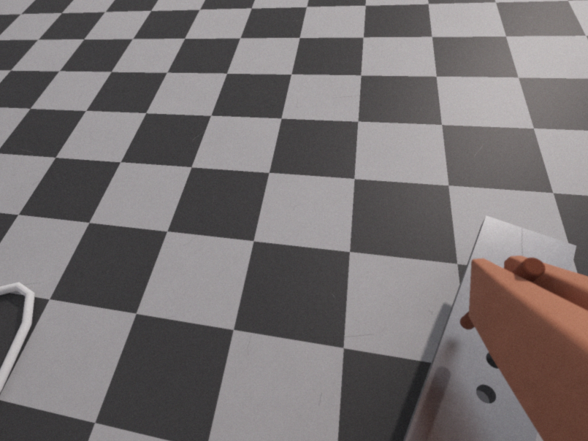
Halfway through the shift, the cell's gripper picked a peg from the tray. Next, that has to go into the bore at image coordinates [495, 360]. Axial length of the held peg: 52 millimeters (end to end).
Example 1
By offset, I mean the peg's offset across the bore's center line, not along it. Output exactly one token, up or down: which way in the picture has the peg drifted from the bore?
up
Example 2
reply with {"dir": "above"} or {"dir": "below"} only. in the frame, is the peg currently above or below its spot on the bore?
{"dir": "above"}
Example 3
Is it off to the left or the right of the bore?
left
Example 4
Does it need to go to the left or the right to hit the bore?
right
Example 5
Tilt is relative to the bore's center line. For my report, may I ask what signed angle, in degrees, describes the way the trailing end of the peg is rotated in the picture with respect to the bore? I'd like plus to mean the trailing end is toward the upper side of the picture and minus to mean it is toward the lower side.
-9°
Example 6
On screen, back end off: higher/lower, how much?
Lower, 9°
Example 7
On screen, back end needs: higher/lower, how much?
Higher, 9°
